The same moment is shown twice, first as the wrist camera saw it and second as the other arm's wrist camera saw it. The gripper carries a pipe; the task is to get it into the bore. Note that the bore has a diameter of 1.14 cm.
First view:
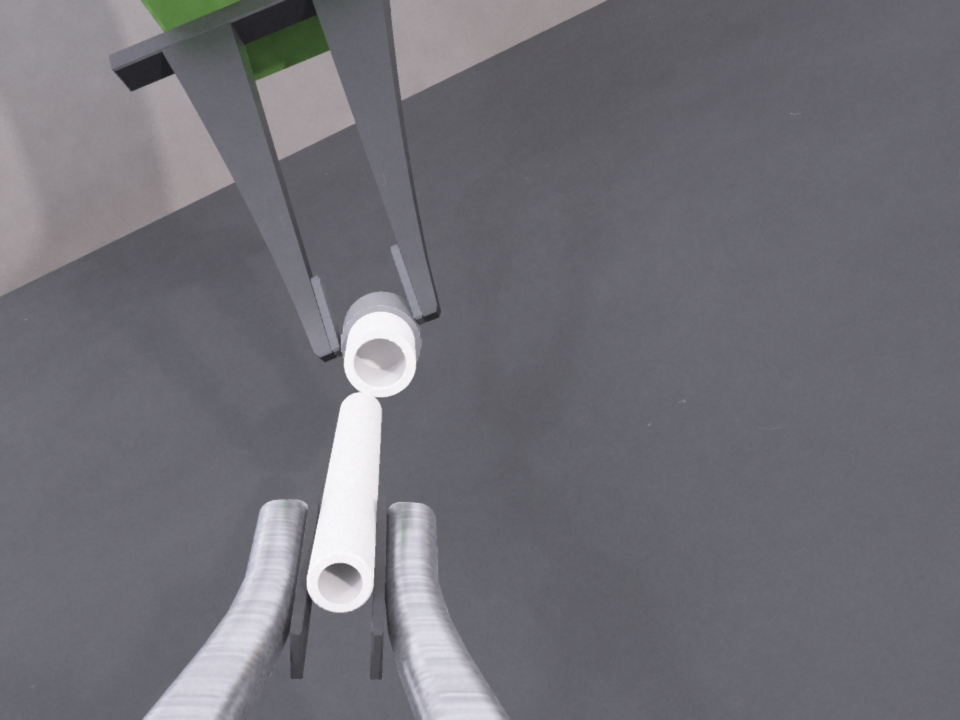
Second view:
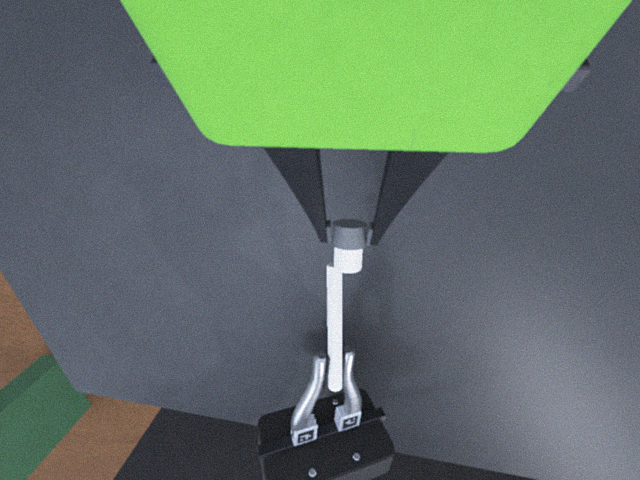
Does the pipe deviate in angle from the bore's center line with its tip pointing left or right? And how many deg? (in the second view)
Left, 2 degrees
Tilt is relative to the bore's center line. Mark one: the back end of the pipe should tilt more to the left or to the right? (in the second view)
left
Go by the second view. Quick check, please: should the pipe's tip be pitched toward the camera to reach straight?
Yes
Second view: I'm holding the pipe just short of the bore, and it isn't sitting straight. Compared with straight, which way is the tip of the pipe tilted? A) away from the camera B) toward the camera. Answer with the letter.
A
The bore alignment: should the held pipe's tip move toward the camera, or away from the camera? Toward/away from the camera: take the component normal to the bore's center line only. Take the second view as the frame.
Toward
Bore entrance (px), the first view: (380, 363)
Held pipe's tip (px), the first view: (360, 412)
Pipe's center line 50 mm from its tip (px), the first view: (351, 493)
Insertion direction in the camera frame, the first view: [-0.07, -0.33, 0.94]
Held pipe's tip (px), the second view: (334, 264)
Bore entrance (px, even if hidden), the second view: (347, 267)
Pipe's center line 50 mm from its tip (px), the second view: (334, 339)
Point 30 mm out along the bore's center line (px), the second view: (345, 312)
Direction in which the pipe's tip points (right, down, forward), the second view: [-0.01, -0.97, -0.22]
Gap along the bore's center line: 2.6 mm
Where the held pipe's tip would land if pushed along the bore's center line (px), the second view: (334, 260)
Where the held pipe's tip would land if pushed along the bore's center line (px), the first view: (361, 408)
